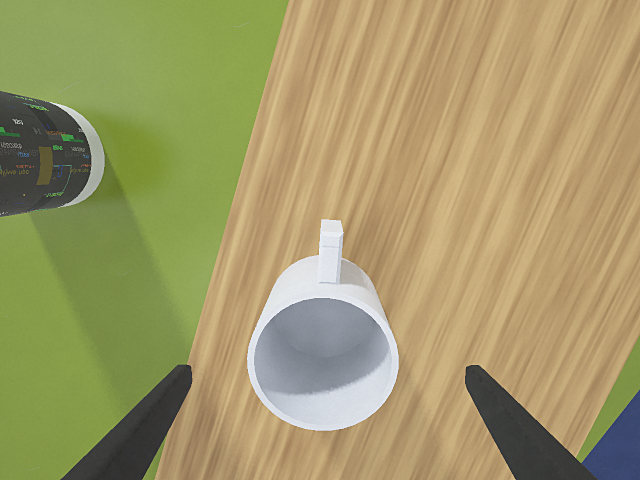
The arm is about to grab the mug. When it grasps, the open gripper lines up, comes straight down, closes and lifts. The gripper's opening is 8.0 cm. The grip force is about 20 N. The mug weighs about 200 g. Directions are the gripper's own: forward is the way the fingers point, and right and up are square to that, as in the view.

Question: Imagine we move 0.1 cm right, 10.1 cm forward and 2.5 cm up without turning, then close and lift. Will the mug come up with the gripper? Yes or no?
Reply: Yes

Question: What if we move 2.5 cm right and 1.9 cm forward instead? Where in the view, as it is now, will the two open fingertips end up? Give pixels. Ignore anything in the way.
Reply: (284, 345) and (522, 346)

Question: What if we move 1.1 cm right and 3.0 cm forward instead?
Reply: (248, 332) and (467, 332)

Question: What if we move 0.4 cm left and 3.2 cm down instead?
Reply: (185, 467) and (444, 469)

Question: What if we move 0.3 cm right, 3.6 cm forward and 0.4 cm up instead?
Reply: (230, 315) and (441, 316)
